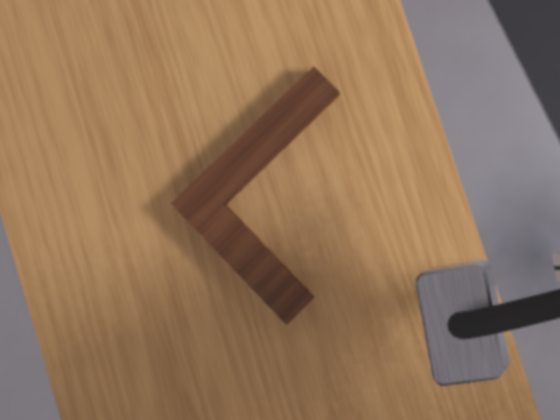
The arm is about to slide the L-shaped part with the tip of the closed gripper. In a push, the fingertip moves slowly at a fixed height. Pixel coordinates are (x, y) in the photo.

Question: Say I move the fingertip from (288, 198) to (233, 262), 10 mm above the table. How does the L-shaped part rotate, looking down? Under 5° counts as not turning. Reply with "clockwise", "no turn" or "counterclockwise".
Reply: clockwise
